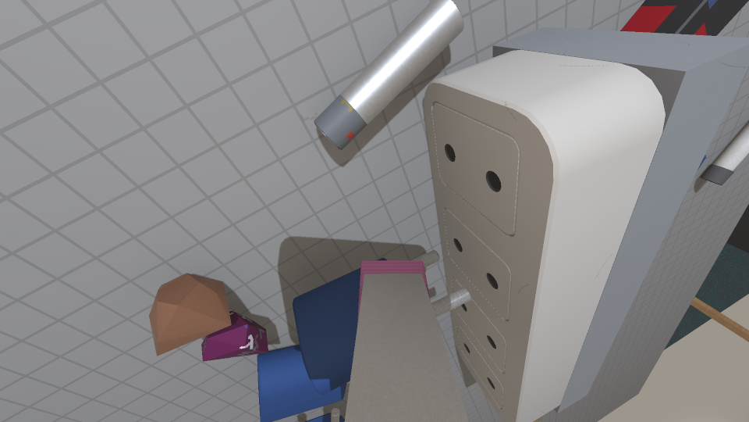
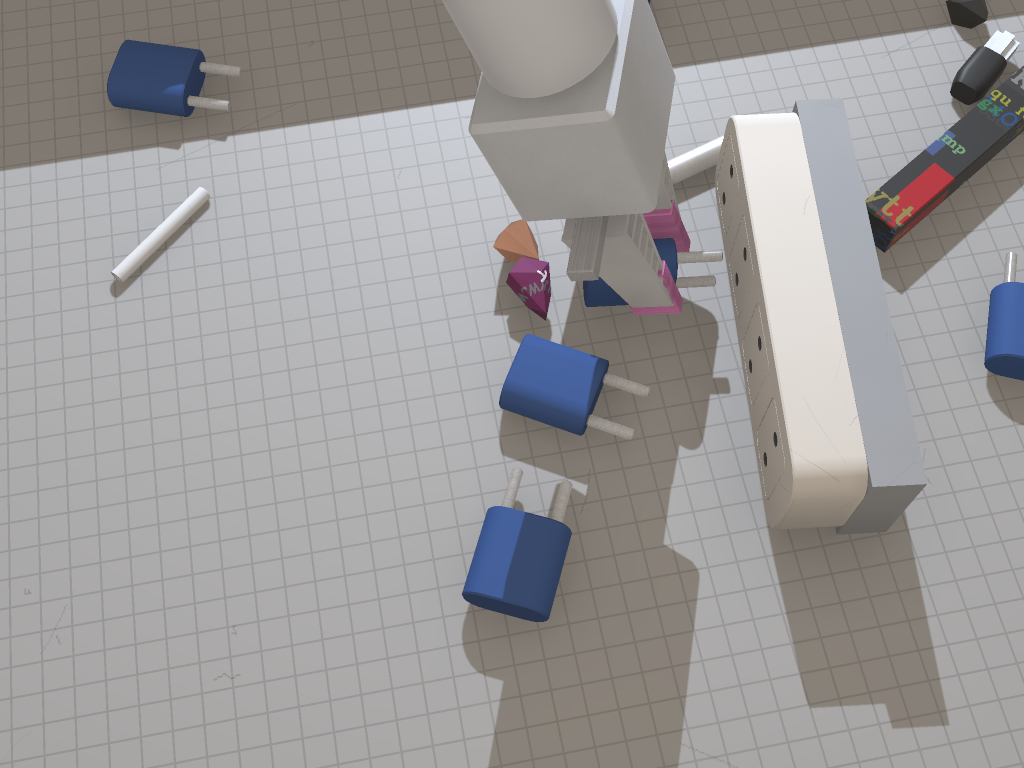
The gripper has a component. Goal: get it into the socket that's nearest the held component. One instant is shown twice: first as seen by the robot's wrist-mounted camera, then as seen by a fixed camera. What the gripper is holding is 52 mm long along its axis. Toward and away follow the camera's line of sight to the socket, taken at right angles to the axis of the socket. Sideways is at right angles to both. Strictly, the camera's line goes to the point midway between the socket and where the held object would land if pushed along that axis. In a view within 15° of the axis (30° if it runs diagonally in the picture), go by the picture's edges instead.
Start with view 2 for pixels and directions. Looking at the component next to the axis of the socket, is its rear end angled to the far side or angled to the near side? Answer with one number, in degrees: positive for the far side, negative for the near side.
0
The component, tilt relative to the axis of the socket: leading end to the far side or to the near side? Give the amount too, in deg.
0 deg
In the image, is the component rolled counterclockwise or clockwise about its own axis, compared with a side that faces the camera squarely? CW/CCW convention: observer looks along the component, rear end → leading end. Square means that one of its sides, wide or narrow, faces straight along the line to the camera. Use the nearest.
Counterclockwise
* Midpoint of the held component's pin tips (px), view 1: [451, 272]
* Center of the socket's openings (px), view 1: [473, 261]
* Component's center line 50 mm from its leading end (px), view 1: [313, 339]
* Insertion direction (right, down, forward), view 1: [0.91, -0.39, 0.16]
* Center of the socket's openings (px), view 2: [740, 267]
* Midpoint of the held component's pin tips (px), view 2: [718, 268]
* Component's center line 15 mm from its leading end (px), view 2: [680, 270]
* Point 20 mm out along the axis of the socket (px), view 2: [690, 269]
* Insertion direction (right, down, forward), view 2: [1.00, -0.05, 0.03]
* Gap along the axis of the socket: 8.8 mm
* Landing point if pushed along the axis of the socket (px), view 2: [740, 267]
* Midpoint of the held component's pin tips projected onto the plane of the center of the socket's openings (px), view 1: [473, 261]
